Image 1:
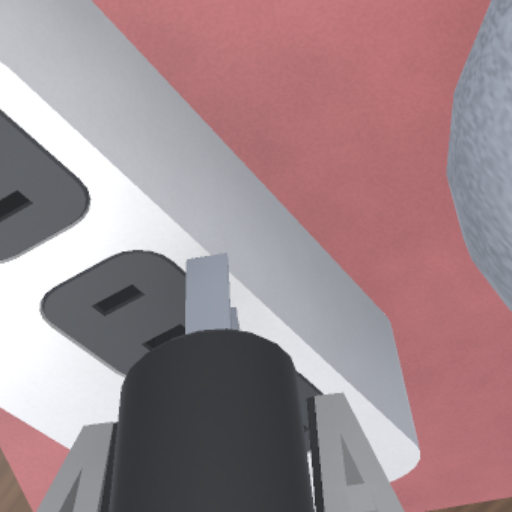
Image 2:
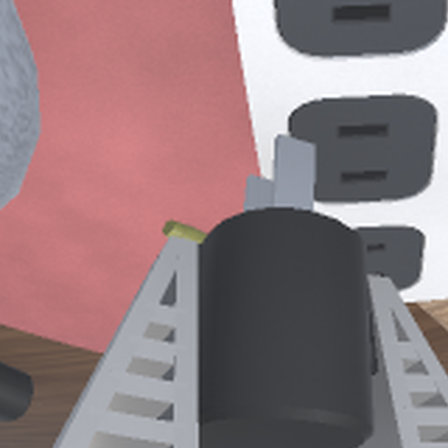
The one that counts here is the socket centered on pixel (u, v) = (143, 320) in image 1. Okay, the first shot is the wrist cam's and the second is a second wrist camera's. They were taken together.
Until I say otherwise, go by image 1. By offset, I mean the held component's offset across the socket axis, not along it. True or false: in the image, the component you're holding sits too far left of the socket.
False
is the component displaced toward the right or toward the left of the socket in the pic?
toward the right
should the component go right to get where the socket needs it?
no
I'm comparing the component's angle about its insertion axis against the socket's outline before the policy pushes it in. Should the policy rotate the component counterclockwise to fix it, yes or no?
Yes.
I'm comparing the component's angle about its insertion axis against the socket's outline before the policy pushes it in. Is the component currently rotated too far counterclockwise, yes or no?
No.
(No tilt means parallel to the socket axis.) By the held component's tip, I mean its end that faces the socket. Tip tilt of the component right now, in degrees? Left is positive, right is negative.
+2°
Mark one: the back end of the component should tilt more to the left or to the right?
left
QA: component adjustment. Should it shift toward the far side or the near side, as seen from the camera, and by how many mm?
Far side, 9 mm
